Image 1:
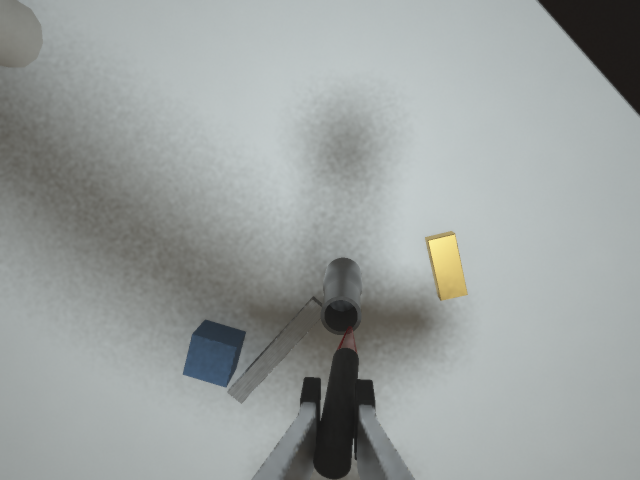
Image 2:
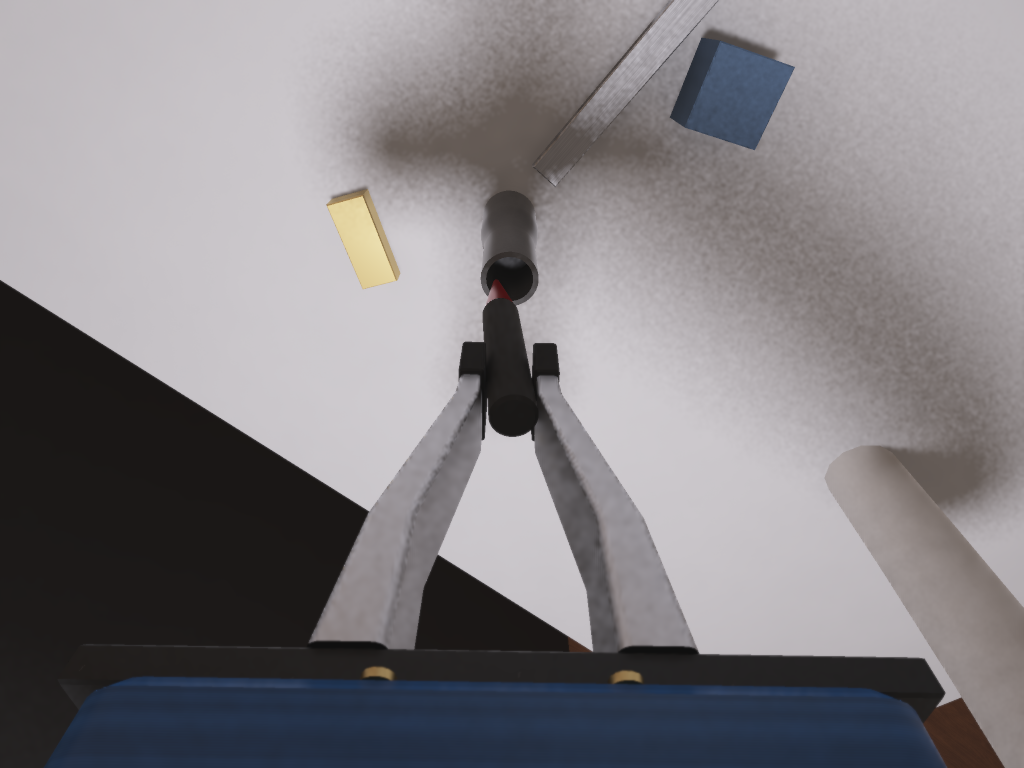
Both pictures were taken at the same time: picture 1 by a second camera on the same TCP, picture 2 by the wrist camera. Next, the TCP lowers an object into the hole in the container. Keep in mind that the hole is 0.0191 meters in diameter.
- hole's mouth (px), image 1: (340, 315)
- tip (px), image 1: (350, 327)
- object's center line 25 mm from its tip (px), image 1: (347, 351)
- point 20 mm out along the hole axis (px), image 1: (340, 330)
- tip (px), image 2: (496, 282)
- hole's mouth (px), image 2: (509, 279)
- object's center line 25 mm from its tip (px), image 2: (499, 306)
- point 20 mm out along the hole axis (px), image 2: (509, 300)
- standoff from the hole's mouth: 9.8 mm
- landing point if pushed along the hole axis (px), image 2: (496, 272)
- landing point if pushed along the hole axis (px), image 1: (350, 321)

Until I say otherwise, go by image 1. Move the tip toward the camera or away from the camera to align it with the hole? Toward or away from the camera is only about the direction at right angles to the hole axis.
toward

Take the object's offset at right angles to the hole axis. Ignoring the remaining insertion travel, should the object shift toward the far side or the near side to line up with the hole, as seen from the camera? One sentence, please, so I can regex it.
It should shift toward the near side.

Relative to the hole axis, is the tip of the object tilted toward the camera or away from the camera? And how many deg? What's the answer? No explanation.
3° toward

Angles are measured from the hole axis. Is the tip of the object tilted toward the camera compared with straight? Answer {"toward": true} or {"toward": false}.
{"toward": true}

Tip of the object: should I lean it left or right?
Left.

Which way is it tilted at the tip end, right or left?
right
